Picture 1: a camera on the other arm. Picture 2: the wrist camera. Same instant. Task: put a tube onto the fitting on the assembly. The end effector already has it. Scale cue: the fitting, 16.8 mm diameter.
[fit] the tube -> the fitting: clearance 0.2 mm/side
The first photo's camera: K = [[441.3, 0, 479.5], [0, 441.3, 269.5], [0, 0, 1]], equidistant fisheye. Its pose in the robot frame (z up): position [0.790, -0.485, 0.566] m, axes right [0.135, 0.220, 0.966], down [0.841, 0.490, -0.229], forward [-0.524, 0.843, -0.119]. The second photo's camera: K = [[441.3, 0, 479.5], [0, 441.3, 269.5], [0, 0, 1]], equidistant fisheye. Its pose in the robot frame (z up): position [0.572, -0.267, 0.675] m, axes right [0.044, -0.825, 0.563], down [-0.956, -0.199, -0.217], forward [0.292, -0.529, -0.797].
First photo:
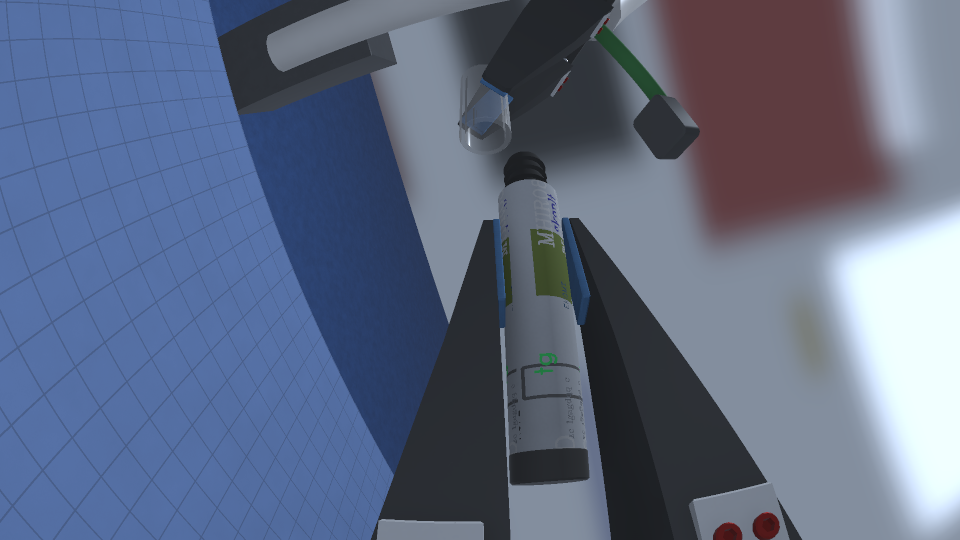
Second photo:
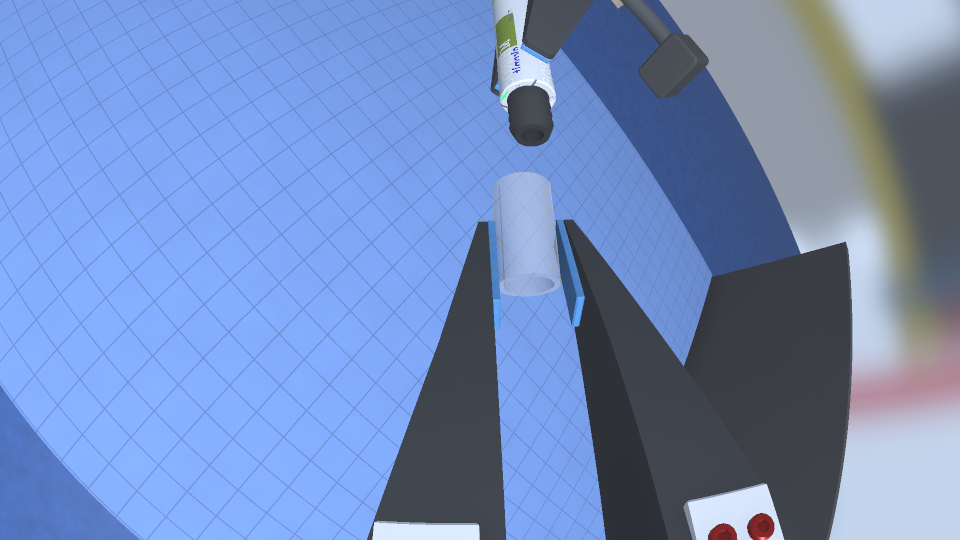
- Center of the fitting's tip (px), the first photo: [523, 162]
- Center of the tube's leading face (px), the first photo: [485, 137]
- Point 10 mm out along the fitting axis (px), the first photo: [521, 145]
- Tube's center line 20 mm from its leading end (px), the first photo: [484, 107]
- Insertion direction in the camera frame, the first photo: [0.02, 0.86, -0.51]
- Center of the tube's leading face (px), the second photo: [521, 188]
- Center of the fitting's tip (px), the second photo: [532, 135]
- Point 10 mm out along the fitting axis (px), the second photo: [535, 157]
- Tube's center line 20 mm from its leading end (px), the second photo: [525, 234]
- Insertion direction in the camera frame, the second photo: [-0.02, -0.92, 0.39]
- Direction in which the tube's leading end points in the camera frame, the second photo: [-0.02, -0.92, 0.39]
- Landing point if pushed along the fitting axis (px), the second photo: [519, 159]
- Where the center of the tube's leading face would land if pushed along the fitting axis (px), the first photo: [486, 159]
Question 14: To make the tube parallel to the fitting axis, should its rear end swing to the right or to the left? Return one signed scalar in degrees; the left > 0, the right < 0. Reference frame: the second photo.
0
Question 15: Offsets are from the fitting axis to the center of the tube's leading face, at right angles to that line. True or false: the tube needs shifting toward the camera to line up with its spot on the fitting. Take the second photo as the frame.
True
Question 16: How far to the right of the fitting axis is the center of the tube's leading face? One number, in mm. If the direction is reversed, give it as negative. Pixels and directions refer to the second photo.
-6.1
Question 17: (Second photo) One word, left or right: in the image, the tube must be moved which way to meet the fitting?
right
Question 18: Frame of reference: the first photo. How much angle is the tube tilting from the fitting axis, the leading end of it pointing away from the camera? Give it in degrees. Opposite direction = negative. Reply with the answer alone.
0
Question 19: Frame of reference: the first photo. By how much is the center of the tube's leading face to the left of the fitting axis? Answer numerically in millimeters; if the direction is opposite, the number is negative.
14.8
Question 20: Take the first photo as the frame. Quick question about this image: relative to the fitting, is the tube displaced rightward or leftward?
It's displaced leftward.
